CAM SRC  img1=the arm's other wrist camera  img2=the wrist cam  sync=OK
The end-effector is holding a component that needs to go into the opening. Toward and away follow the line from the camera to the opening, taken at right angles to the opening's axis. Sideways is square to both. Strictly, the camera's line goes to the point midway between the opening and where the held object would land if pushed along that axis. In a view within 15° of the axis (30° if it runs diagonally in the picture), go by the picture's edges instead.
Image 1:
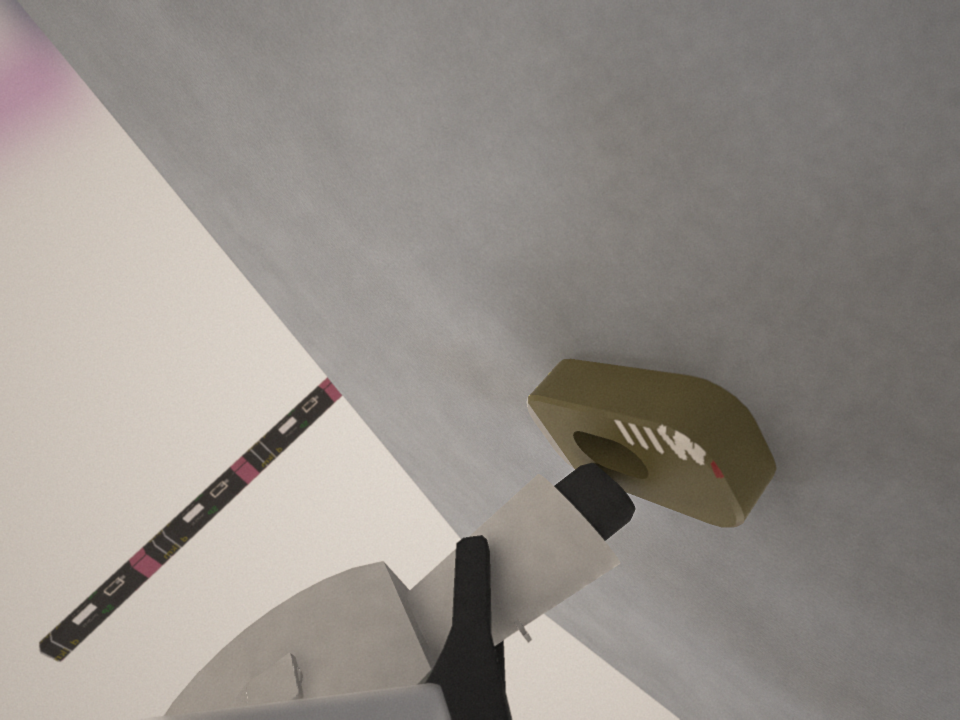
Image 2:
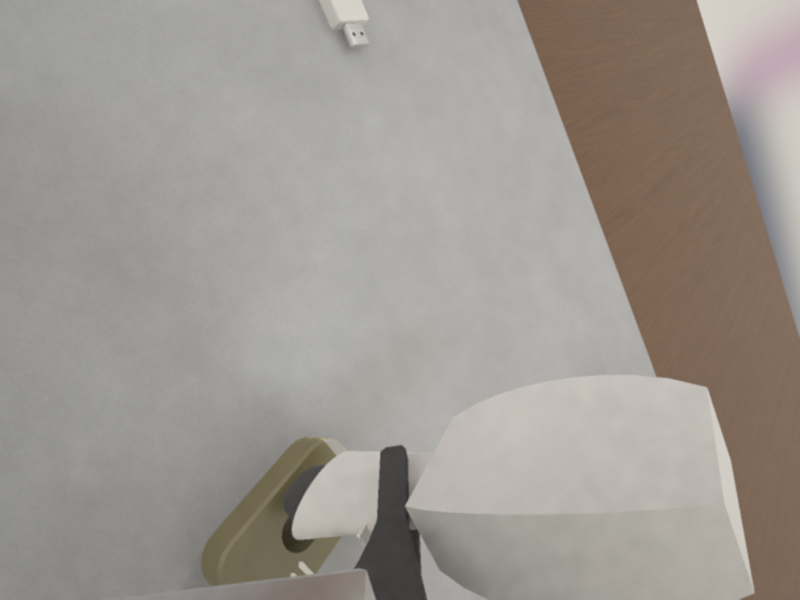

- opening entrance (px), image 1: [609, 454]
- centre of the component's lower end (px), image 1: [612, 485]
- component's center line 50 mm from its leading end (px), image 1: [369, 676]
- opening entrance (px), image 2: [309, 519]
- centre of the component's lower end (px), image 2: [300, 492]
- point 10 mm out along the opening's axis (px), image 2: [332, 527]
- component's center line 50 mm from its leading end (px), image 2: [500, 485]
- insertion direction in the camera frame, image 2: [-0.65, 0.15, 0.74]
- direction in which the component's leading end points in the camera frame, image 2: [-0.81, 0.24, 0.54]
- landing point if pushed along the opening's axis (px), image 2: [297, 491]
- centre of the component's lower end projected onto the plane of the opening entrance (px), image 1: [618, 478]
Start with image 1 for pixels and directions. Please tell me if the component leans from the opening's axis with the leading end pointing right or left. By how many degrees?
right, 13°
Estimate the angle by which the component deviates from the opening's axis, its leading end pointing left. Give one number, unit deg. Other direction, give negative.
-13
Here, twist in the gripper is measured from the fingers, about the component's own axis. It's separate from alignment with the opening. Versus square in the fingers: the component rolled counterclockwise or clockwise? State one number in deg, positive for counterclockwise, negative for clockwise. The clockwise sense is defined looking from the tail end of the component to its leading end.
-2
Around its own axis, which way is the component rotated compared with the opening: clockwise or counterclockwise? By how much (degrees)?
clockwise, 8°
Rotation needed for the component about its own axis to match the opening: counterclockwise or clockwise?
counterclockwise
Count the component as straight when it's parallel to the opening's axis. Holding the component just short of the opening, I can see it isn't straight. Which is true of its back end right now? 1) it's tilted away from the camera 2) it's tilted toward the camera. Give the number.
1
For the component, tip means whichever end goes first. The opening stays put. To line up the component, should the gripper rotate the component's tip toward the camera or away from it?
Rotate the tip 7° away from the camera.
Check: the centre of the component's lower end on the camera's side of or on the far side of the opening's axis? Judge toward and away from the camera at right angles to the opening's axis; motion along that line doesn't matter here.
far side
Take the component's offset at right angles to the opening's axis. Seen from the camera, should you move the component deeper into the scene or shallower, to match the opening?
Shallower
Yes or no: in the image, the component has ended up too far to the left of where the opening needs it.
No
